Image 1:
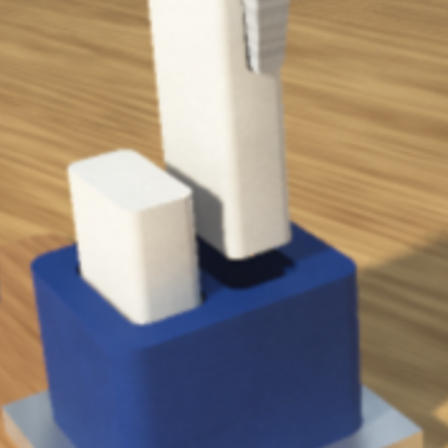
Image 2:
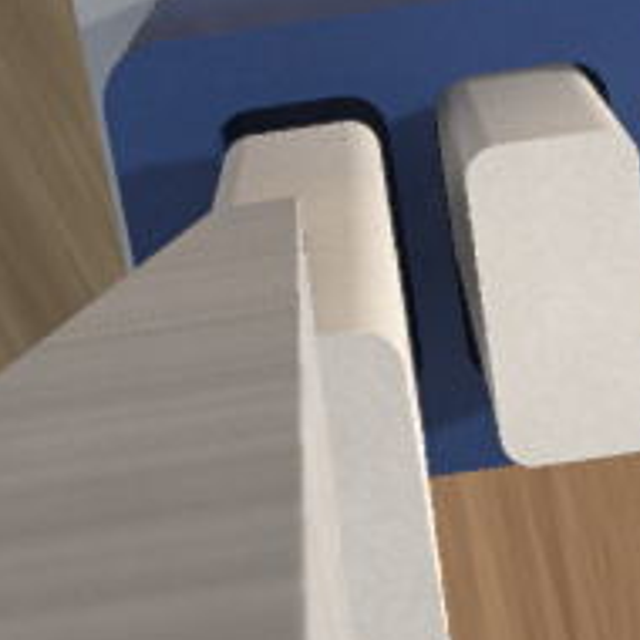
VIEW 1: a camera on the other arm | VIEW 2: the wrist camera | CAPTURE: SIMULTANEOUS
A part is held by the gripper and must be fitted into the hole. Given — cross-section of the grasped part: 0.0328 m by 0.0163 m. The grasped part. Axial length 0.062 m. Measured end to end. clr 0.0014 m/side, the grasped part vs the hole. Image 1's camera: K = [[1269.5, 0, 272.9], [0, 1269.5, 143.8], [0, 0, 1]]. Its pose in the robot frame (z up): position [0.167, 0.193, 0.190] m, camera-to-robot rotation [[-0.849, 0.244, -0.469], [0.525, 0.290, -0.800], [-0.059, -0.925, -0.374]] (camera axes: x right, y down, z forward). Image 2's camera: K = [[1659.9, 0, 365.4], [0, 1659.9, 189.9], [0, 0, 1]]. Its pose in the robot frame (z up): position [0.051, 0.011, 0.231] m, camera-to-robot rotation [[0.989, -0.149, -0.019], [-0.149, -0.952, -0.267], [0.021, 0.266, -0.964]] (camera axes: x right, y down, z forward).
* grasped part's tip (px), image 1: (228, 225)
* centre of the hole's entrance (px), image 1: (231, 252)
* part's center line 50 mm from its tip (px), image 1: (212, 18)
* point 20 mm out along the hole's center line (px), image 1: (225, 174)
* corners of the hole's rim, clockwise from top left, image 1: (160, 237), (228, 216), (306, 268), (234, 293)
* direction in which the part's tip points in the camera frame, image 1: [0.06, 0.93, 0.37]
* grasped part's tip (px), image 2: (321, 277)
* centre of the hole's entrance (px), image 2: (320, 257)
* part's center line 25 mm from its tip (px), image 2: (320, 363)
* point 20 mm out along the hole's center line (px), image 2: (319, 319)
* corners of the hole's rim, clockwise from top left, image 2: (207, 115), (382, 89), (428, 393), (262, 417)
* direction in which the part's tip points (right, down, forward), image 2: [-0.02, -0.27, 0.96]
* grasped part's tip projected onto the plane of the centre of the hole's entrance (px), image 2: (321, 256)
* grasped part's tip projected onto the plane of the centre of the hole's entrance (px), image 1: (231, 253)
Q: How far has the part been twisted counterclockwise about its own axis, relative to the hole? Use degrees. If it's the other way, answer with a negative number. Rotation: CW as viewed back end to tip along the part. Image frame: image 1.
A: 0
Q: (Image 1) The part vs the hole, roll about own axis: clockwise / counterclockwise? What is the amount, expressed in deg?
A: 0°
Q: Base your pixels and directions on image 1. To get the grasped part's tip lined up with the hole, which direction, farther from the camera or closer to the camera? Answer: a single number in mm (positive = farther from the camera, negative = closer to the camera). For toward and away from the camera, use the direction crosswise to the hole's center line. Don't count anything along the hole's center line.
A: 0.2
